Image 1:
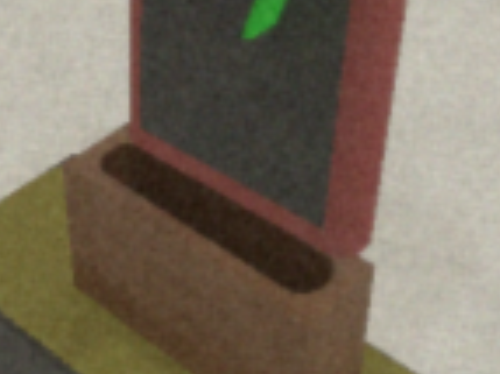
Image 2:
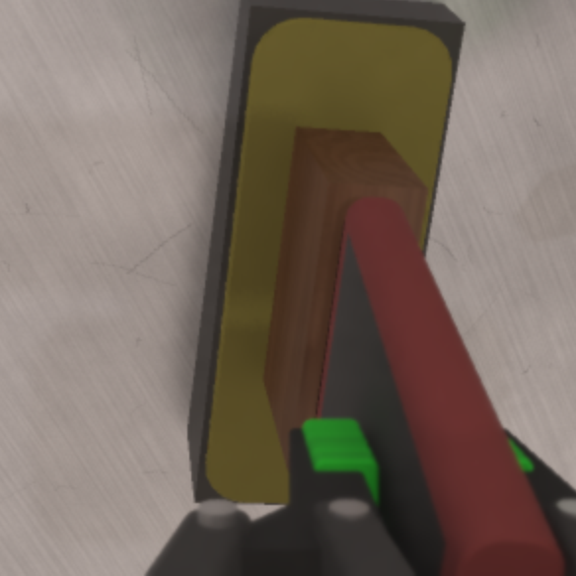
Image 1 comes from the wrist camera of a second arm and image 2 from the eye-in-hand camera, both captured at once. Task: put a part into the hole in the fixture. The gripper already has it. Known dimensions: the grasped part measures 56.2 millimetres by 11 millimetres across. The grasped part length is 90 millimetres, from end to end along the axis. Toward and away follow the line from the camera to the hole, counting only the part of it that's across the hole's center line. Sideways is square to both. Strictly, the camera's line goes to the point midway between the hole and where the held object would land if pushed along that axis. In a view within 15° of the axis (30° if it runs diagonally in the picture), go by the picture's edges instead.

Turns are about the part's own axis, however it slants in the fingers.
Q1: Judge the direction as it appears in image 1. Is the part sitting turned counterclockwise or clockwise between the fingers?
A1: clockwise
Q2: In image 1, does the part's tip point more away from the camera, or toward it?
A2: away
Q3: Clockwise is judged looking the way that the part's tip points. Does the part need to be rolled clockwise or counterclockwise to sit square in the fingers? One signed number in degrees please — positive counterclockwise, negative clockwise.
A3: 5
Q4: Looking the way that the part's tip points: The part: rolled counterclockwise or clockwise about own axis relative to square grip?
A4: clockwise
